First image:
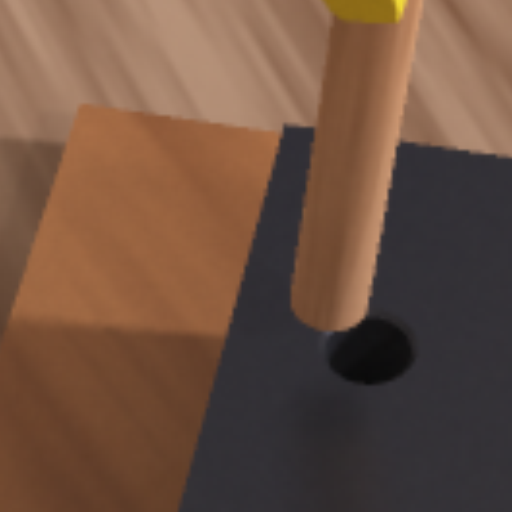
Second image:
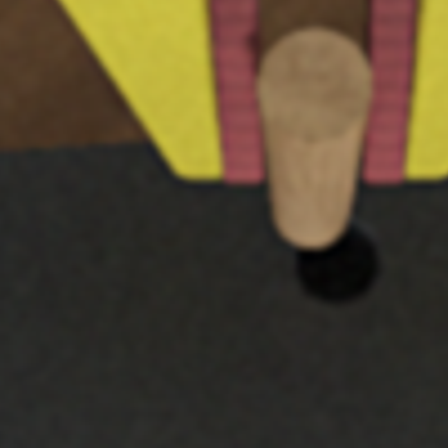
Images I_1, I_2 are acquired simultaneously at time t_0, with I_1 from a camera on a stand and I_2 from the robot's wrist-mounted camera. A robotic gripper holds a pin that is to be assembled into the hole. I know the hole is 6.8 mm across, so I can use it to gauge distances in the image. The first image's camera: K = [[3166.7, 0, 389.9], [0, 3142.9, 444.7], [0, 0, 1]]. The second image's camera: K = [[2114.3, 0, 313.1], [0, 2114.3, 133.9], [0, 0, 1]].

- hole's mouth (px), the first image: [368, 346]
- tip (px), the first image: [328, 300]
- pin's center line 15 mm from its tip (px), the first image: [350, 173]
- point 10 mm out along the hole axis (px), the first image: [370, 263]
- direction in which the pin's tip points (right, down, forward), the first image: [-0.12, 0.58, 0.81]
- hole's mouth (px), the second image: [336, 258]
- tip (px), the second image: [311, 208]
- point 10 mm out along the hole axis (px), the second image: [338, 234]
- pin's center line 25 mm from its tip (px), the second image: [312, 167]
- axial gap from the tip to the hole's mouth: 7.2 mm
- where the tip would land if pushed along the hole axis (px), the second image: [310, 226]
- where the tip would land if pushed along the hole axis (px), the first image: [328, 359]
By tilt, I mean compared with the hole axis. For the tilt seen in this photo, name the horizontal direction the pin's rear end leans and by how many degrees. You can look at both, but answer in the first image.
Right, 5.4°
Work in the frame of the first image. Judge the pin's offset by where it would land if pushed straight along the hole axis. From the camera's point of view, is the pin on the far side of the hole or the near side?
The near side
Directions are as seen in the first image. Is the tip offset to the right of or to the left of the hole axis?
left
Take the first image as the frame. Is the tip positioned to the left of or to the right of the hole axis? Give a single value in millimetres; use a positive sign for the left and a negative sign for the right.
3.1
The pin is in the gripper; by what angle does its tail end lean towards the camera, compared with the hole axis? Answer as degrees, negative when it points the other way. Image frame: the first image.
1.5
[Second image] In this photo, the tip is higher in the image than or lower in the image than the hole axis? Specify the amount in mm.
2.6 mm higher
